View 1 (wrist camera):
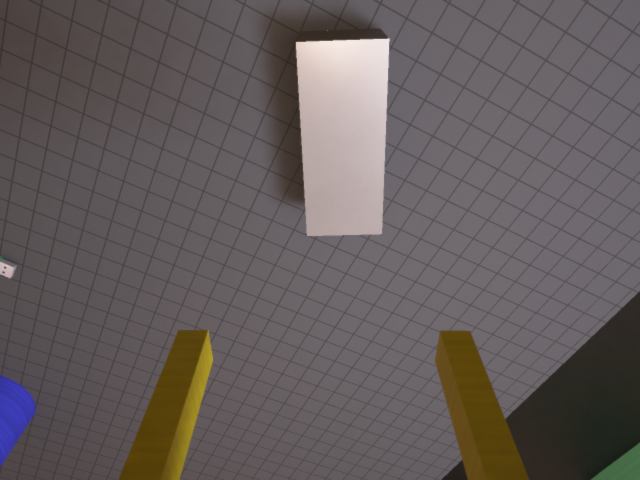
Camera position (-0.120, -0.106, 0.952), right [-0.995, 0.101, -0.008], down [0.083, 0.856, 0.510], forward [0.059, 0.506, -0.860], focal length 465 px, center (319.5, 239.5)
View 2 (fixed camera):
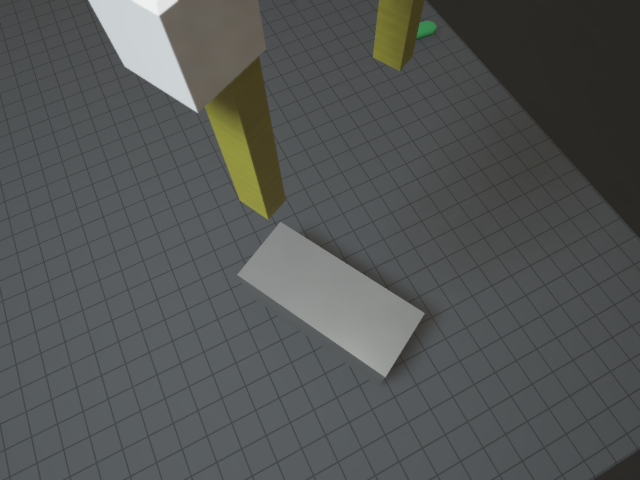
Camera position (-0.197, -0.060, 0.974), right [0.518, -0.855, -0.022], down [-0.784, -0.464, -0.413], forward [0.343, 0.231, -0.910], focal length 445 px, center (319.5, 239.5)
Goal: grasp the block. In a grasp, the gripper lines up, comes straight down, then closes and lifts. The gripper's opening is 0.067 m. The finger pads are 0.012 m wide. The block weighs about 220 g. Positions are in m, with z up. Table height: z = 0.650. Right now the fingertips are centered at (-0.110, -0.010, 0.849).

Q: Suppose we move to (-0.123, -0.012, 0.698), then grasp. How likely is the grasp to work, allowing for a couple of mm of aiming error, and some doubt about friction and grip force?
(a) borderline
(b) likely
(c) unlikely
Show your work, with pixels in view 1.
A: Open fingertips: (286, 153) and (403, 153)
Their height above the table: 0.048 m
Way in: clear.
Between the pads: nothing. They close 0.003 m short of it.
Answer: c
